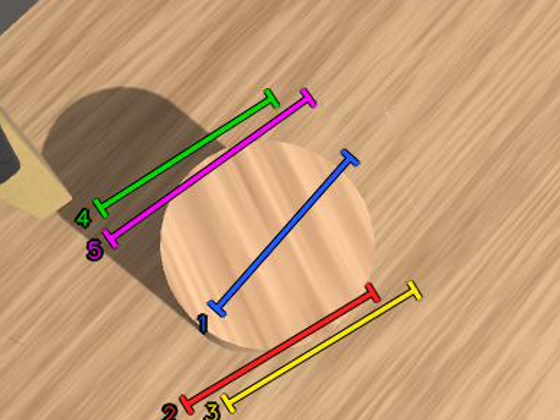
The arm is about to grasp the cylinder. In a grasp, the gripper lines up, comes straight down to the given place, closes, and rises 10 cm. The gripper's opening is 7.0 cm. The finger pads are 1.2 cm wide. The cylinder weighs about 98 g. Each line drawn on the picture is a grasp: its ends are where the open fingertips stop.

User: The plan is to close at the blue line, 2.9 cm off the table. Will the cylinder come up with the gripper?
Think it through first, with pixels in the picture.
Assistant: Open fingertips: (216, 308) and (350, 157)
Way in: a finger hits the cylinder at (216, 331).
Answer: No.
